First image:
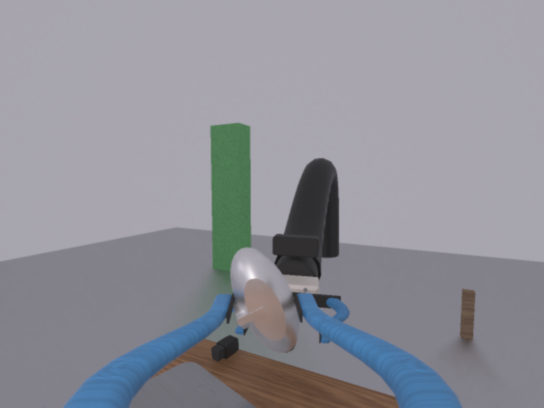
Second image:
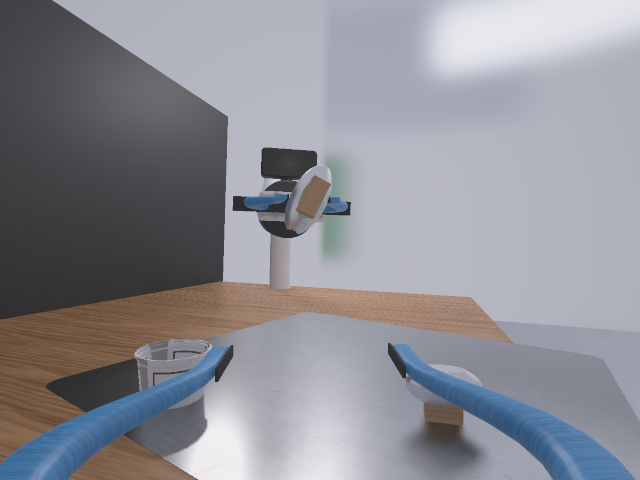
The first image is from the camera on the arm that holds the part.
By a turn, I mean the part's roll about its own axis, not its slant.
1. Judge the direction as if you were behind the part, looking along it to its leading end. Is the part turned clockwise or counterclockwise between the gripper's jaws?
counterclockwise
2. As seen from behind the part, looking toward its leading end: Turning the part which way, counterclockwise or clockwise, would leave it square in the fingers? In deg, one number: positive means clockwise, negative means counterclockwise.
25
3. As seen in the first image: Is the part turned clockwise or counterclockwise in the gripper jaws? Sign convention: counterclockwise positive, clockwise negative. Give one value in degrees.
25
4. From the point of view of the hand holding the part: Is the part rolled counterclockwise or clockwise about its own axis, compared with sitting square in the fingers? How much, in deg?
counterclockwise, 25 degrees
